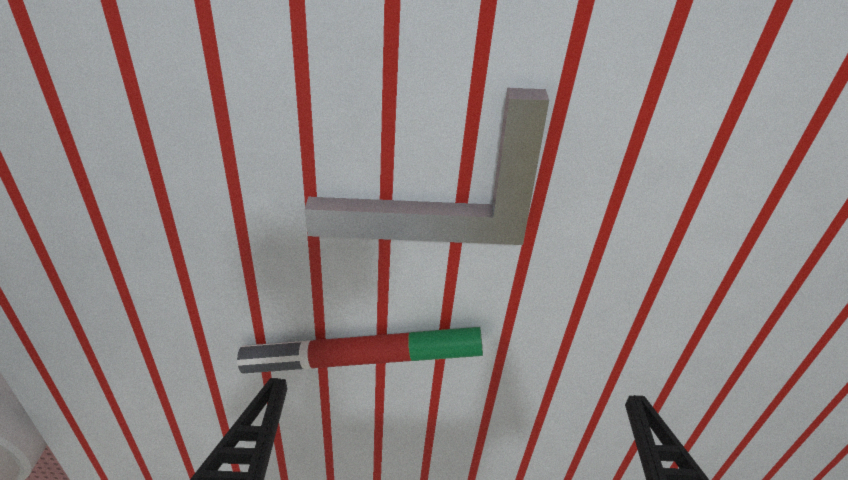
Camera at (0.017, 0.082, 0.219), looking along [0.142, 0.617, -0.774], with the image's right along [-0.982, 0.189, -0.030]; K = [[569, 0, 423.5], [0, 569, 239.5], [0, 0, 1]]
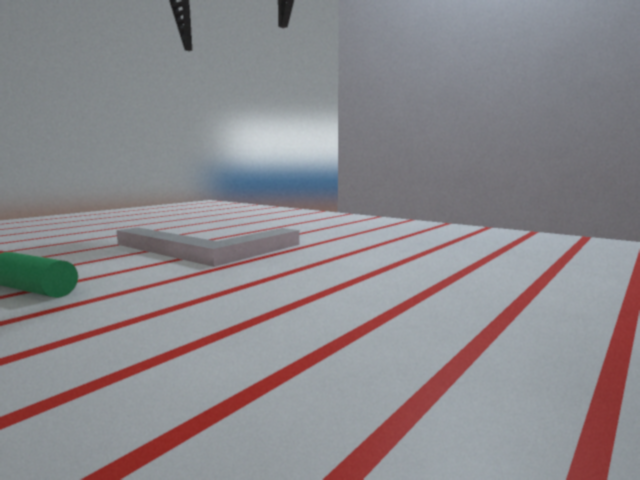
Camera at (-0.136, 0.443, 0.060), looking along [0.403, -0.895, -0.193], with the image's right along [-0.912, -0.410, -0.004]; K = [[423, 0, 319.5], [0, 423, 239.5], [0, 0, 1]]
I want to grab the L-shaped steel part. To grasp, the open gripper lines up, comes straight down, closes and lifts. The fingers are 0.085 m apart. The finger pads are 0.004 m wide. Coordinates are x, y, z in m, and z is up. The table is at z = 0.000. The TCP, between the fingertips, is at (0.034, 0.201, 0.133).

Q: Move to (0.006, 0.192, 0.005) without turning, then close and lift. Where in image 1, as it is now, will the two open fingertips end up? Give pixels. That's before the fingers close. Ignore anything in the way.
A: (412, 104) and (621, 114)

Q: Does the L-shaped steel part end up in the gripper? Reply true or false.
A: true

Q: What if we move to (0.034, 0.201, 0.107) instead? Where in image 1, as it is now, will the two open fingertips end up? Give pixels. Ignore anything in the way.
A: (306, 307) and (603, 321)

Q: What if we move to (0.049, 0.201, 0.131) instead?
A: (235, 382) and (567, 398)
